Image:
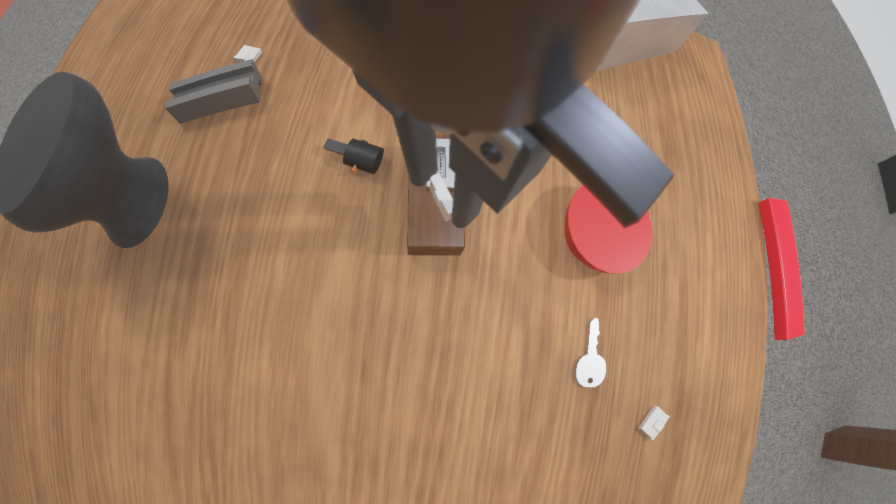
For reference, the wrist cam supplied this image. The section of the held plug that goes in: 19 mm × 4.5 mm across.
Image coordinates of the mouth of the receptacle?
[441, 162]

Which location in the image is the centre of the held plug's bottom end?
[441, 203]

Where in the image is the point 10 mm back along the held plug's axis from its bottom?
[442, 196]

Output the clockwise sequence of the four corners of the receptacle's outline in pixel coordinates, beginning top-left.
[436, 146], [445, 146], [445, 178], [436, 177]

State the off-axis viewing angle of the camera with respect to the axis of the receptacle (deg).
26°

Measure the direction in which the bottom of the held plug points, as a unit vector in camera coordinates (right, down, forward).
[-0.08, 0.21, 0.98]

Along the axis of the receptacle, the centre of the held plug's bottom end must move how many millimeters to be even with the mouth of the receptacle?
11.1 mm

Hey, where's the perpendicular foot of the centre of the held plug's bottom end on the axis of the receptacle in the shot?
[442, 153]

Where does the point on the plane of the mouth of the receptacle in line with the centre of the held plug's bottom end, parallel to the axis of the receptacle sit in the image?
[440, 210]

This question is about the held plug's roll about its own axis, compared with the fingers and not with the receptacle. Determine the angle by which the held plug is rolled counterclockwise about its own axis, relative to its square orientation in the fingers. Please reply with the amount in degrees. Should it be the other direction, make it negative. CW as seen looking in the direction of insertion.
-19

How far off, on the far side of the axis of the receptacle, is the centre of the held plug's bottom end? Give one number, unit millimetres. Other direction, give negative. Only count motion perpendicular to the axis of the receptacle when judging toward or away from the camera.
-28.4

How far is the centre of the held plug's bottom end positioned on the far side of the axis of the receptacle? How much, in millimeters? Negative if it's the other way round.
-28.4

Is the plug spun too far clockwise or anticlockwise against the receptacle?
anticlockwise

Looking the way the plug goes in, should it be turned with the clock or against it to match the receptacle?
With it
